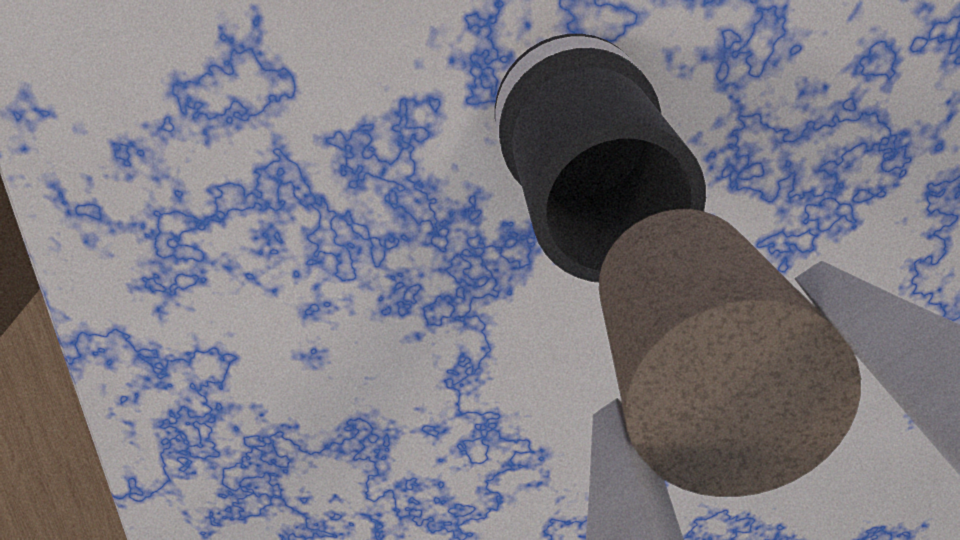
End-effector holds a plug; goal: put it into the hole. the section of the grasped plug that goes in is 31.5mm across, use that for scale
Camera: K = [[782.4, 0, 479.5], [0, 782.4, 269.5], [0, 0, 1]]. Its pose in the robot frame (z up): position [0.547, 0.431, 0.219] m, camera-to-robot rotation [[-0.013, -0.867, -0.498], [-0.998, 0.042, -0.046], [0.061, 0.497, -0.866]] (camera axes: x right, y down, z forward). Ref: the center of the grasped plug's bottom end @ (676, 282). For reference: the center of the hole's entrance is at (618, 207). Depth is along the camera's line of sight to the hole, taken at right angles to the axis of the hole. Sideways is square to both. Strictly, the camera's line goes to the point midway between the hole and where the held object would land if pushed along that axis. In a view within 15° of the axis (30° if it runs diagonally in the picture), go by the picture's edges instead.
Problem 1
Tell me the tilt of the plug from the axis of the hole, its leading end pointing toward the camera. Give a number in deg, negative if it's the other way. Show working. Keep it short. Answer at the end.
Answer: Leading end at (676, 282)
30 mm back along its center line: (720, 363)
If it were straight, that would be at (729, 379)
The difference has a component of 17.1 px toward the camera
At about 4.87 px/mm, that's 17.1 / 4.87 = 3.5 mm
Its rear end leans asin(3.5 / 30) = 7° that way, so its leading end points away from the camera
Final answer: -7
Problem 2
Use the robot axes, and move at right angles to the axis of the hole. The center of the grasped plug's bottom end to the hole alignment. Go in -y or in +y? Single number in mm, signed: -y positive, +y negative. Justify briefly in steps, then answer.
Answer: Move right ≈ -3.2 mm, along [0.48, -0.88, 0.00]
Move away from the camera ≈ -5.6 mm, along [-0.88, -0.48, 0.00]
y: -3.2 × -0.88 + -5.6 × -0.48 = 5.5 mm
Final answer: -5.5
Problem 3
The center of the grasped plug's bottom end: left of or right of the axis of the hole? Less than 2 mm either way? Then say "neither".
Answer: Right
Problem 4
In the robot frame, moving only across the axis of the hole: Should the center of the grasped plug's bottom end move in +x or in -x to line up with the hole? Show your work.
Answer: Move right ≈ -3.2 mm, along [0.48, -0.88, 0.00]
Move away from the camera ≈ -5.6 mm, along [-0.88, -0.48, 0.00]
x: -3.2 × 0.48 + -5.6 × -0.88 = 3.4 mm
Final answer: +x
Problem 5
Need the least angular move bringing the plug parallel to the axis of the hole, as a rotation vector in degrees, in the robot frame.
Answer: [3, -6, 0]
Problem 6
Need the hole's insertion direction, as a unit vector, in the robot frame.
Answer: [0.00, 0.00, -1.00]
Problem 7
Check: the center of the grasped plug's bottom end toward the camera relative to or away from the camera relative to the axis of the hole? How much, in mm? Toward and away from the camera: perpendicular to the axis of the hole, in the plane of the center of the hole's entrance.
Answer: 5.6 mm away
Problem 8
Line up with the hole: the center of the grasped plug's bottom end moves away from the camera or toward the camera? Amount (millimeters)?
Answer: 5.6 mm toward
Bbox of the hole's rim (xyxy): [546, 138, 691, 270]
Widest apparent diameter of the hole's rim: 149 px
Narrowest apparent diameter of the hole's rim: 128 px
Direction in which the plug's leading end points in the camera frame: [0.00, -0.41, 0.91]
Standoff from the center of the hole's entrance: 26.7 mm
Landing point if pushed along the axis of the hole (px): (642, 220)
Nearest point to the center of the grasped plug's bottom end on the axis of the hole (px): (649, 268)
